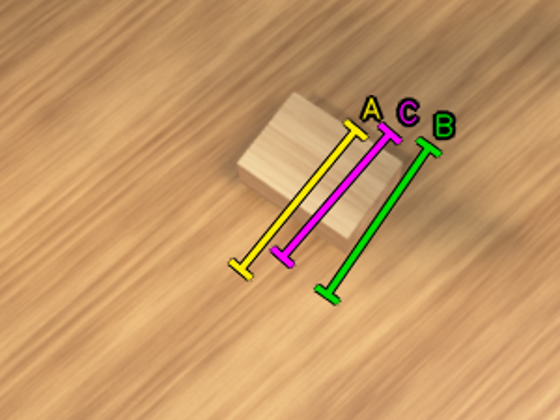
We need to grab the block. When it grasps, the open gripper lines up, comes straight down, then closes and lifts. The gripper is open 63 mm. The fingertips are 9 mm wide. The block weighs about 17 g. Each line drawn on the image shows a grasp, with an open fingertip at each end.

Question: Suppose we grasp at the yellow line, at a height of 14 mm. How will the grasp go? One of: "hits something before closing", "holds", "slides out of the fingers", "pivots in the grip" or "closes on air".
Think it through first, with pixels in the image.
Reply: Open fingertips: (240, 269) and (355, 130)
Way in: clear.
The fingers overlap it by 5 mm from their tips.
Width at the pads: 32 mm
Once gripped, the pads press on it head-on.
Weight: about 17 g
Center of mass: (319, 172), 1 mm horizontally from the middle of where it's gripped
The pads can hold that.
Answer: holds
